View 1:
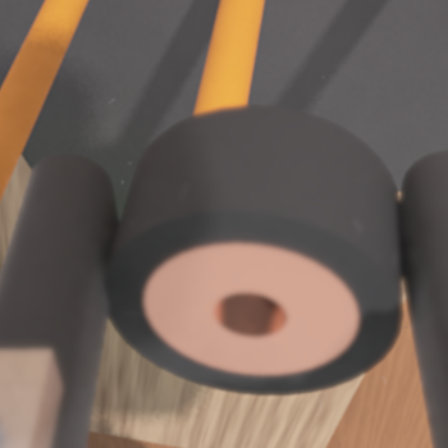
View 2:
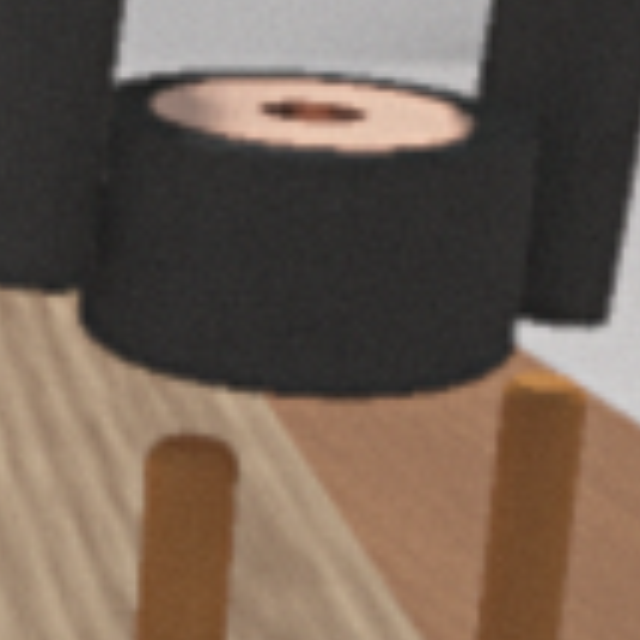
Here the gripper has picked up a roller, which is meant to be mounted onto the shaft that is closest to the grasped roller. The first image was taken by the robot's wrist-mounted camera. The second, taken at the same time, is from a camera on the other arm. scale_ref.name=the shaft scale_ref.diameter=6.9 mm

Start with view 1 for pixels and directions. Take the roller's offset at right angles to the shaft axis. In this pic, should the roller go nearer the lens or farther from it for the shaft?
Farther

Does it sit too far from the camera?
No.

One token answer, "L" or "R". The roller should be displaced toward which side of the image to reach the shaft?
L
